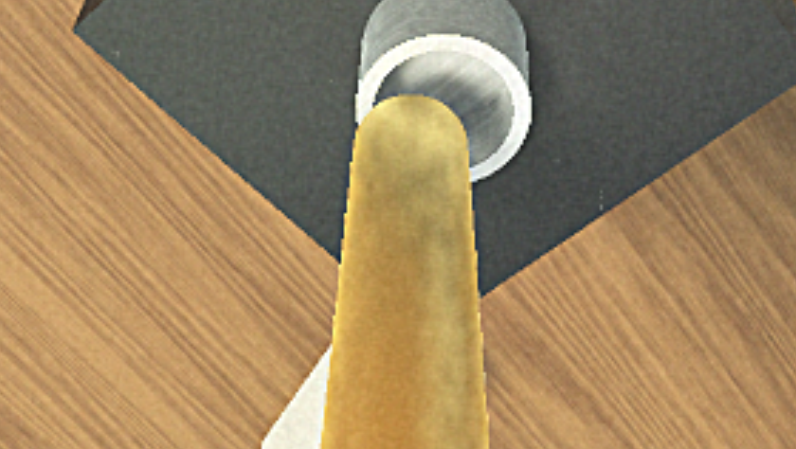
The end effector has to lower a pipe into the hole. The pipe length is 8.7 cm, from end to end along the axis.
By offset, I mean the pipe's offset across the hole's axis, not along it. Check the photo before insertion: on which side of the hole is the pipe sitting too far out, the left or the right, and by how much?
The left, 3.1 mm
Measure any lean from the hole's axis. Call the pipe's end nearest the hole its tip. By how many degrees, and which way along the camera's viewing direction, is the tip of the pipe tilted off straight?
10.6° away from the camera
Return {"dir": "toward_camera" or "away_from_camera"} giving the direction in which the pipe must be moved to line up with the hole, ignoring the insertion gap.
{"dir": "toward_camera"}
